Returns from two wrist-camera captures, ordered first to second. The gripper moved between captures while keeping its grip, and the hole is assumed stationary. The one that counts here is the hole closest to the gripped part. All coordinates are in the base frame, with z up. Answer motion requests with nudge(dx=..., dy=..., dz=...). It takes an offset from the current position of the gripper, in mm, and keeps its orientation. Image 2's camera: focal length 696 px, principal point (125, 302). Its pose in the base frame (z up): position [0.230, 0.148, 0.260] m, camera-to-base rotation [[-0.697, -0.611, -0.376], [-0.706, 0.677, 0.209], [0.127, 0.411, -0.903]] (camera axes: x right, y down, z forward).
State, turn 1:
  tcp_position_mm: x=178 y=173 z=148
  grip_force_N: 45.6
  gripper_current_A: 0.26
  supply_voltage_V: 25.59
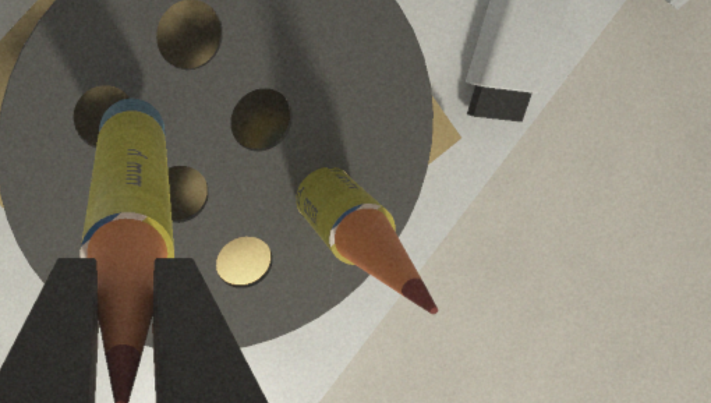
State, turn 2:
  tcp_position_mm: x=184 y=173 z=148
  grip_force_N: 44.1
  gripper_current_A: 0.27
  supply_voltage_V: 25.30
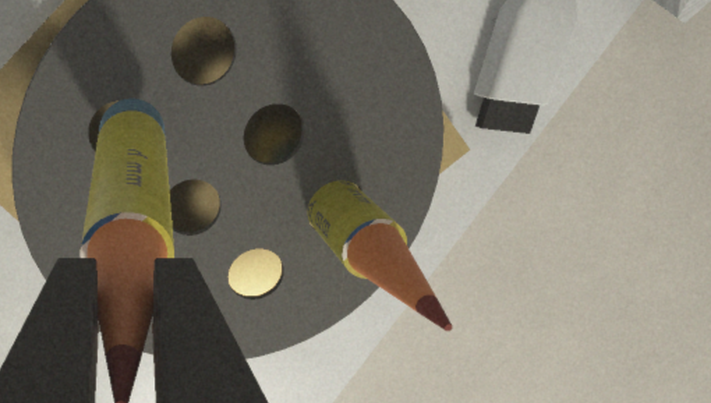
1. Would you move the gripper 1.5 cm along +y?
nudge(dx=0, dy=15, dz=0)
